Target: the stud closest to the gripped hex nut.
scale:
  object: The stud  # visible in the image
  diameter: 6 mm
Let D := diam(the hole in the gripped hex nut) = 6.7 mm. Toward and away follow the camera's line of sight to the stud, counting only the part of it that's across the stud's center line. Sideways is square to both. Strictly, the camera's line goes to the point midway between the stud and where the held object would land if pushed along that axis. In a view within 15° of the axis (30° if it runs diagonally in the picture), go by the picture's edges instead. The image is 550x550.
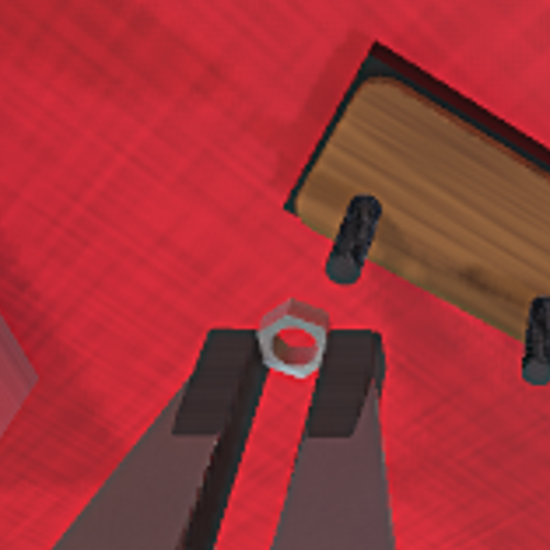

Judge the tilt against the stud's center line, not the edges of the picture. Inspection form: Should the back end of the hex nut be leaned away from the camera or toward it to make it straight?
The back end should be leaned 11.5° away from the camera.
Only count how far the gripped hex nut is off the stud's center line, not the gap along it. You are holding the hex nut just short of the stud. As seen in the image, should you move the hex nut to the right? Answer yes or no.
Yes
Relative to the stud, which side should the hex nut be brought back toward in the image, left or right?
Right
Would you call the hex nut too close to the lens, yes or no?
Yes
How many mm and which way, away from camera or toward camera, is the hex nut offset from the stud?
1.6 mm toward the camera.
